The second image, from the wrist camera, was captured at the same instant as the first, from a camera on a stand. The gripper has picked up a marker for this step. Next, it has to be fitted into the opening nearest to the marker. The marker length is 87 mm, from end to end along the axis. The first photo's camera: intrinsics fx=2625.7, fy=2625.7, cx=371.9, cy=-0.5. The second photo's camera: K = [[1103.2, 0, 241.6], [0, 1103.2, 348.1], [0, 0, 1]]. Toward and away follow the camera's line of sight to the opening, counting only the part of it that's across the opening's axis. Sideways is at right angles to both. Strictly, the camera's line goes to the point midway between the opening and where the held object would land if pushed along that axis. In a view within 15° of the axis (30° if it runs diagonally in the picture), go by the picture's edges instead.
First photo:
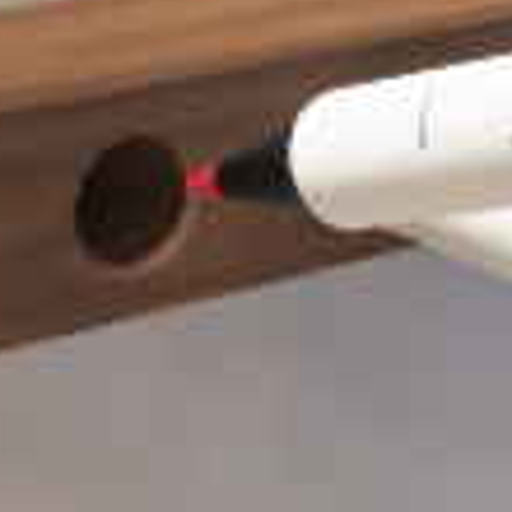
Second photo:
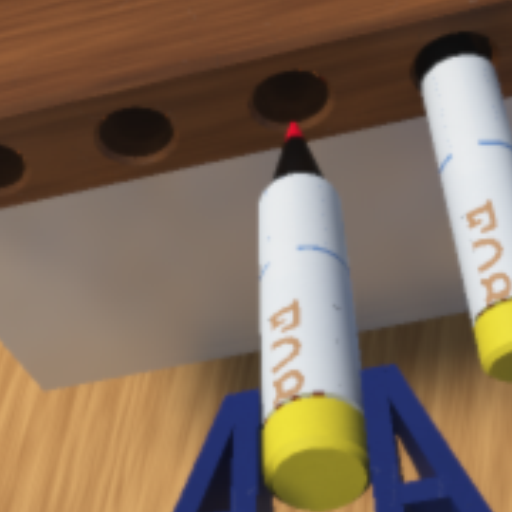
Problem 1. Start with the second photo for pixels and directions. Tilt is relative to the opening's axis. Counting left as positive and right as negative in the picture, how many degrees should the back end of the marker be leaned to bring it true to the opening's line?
-2°

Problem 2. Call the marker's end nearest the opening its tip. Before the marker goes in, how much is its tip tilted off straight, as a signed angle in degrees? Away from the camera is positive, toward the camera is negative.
+19°

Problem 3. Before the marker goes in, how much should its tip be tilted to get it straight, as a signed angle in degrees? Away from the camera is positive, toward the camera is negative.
-19°

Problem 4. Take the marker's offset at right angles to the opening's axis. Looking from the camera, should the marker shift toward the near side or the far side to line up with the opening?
Far side

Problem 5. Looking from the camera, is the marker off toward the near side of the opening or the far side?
Near side
